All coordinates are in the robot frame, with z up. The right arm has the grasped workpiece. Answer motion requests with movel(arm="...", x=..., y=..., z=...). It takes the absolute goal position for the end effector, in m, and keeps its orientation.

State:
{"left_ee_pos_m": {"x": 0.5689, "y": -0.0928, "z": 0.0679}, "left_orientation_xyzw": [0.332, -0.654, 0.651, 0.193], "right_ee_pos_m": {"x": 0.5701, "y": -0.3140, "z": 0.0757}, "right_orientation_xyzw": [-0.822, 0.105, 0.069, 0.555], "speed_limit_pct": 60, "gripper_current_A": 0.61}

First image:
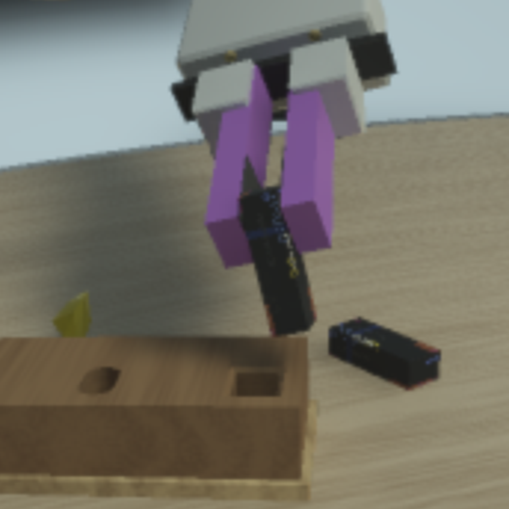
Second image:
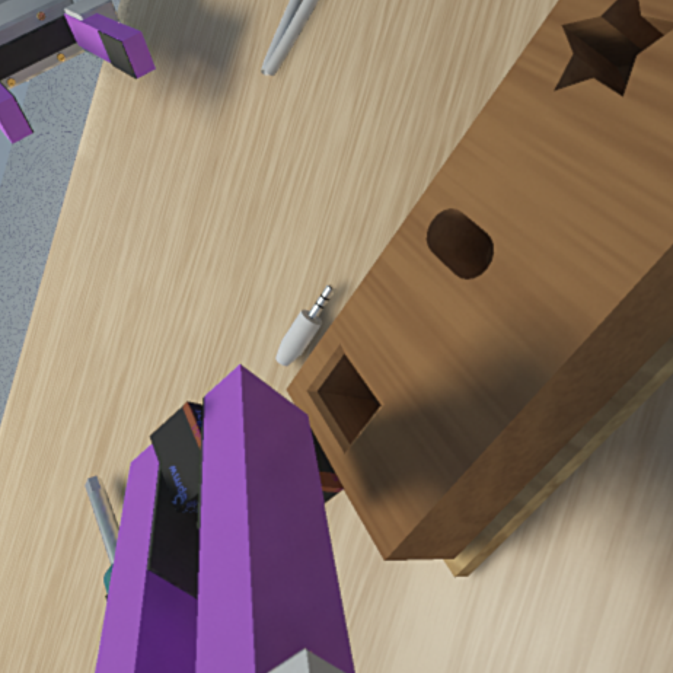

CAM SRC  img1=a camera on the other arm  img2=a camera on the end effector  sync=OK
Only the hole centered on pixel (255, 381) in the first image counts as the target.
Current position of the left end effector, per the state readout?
{"x": 0.5689, "y": -0.0928, "z": 0.0679}
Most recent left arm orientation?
[0.332, -0.654, 0.651, 0.193]
